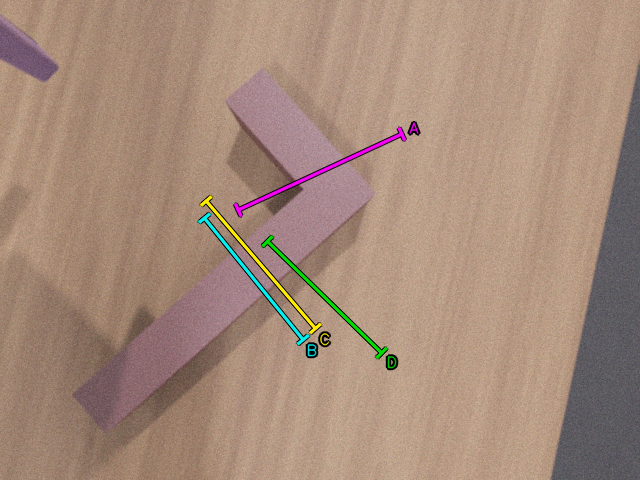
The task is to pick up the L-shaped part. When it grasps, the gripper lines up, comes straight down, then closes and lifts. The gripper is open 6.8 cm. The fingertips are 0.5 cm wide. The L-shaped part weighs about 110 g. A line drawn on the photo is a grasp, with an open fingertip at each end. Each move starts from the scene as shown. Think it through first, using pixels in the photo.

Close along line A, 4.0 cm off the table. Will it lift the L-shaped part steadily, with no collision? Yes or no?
Open fingertips: (238, 210) and (401, 134)
Way in: clear.
Between the pads: nothing. They close 0.6 cm short of it.
Answer: No

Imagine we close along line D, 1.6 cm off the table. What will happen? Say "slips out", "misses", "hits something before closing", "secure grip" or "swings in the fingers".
Open fingertips: (267, 241) and (381, 352)
Way in: a finger hits the L-shaped part at (263, 233).
Answer: hits something before closing
